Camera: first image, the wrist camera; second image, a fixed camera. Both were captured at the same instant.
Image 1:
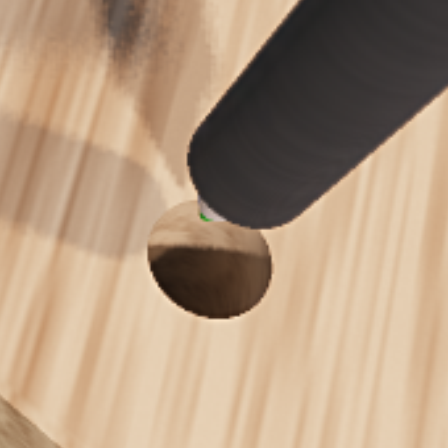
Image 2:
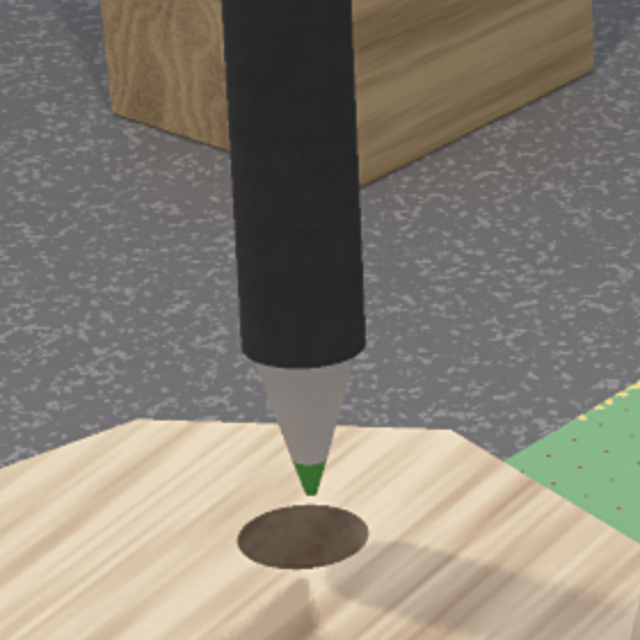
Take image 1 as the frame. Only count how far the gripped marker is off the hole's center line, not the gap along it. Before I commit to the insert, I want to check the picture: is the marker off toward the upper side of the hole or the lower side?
It's off toward the upper side in the picture.
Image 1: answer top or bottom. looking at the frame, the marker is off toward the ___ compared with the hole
top
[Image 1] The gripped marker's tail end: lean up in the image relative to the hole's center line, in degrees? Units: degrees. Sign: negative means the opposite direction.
-5
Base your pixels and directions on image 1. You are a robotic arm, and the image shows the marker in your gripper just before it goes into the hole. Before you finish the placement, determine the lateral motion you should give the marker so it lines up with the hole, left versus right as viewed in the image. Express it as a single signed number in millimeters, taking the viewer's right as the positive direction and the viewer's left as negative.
+2.3 mm
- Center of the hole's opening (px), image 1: (209, 258)
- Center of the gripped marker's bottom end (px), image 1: (205, 215)
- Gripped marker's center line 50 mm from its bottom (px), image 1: (347, 66)
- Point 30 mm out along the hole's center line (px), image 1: (281, 168)
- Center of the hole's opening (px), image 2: (303, 536)
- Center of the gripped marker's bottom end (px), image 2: (311, 493)
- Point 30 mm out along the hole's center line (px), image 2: (286, 320)
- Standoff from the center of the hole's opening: 7.8 mm
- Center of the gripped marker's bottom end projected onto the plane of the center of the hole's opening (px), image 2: (315, 549)
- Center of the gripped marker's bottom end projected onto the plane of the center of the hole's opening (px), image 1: (189, 236)
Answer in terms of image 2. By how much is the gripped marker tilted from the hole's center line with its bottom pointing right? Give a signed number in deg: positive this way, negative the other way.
-1
